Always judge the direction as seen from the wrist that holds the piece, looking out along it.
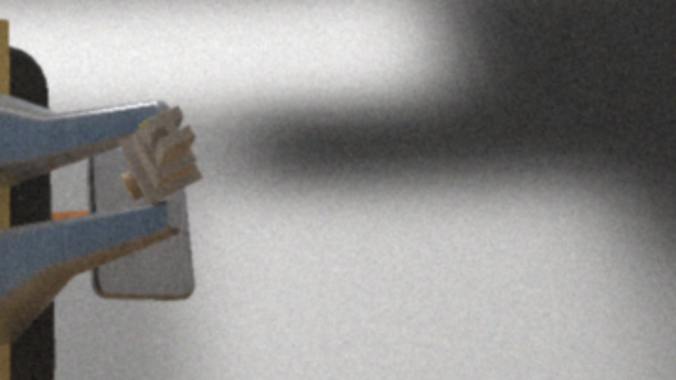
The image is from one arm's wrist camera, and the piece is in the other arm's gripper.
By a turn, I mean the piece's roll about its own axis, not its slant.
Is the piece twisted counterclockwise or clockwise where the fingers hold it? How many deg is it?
Clockwise, 24.7°

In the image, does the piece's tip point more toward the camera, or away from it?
Toward
